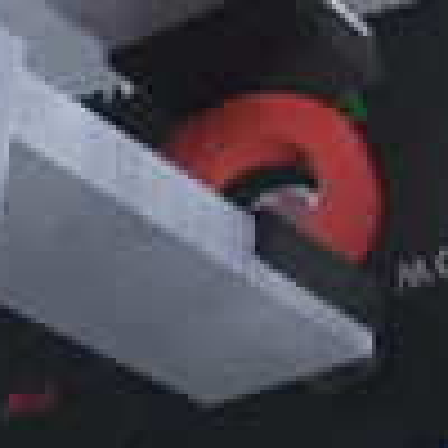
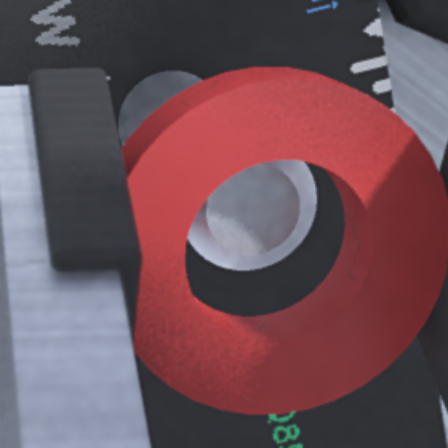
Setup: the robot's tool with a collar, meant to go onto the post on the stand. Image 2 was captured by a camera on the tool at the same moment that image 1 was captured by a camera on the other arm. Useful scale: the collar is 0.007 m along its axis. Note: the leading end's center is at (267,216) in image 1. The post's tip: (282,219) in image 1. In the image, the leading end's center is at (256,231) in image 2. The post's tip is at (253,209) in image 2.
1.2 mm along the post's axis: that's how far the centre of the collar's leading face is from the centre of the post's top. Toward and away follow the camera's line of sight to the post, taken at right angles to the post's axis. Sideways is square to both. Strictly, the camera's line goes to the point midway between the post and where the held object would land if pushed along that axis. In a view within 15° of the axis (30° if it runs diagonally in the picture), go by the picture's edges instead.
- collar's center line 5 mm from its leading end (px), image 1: (259,197)
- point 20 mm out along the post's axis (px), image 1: (247,134)
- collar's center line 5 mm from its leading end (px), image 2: (272,247)
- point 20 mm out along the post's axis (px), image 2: (317,277)
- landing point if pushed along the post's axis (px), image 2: (253,227)
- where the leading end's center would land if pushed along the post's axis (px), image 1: (269,221)
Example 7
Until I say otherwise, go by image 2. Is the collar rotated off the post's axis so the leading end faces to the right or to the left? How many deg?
2° left
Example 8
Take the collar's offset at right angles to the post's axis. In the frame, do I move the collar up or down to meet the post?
up
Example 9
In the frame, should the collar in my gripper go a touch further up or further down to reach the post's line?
up
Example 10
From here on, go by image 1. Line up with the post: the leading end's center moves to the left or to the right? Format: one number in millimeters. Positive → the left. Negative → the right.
-1.5
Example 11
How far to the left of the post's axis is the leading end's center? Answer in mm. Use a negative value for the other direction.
1.5
